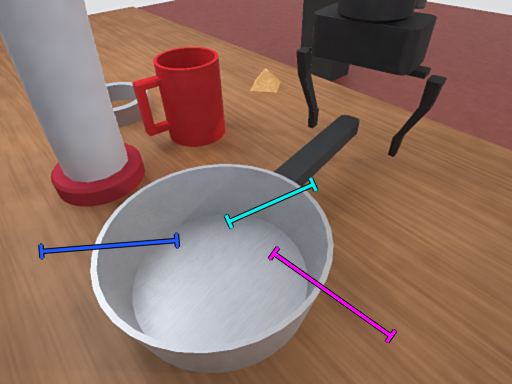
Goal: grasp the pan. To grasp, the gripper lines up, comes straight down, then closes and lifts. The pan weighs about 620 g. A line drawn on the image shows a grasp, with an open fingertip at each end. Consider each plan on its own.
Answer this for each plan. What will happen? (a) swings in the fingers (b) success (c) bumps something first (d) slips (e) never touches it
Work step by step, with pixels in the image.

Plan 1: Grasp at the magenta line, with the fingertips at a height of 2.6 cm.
Open fingertips: (273, 253) and (391, 336)
Way in: clear.
The fingers overlap it by 2.6 cm from their tips.
Width at the pads: 1.2 cm
Once gripped, the pads press on it about 25° from head-on.
Weight: about 620 g
Center of mass: (226, 256), 7.3 cm horizontally from the middle of where it's gripped
That's more twist than the pads can resist.
Answer: a

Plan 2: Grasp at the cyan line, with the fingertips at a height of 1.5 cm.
Open fingertips: (228, 221) and (313, 184)
Way in: a finger hits the pan at (320, 158).
Answer: c
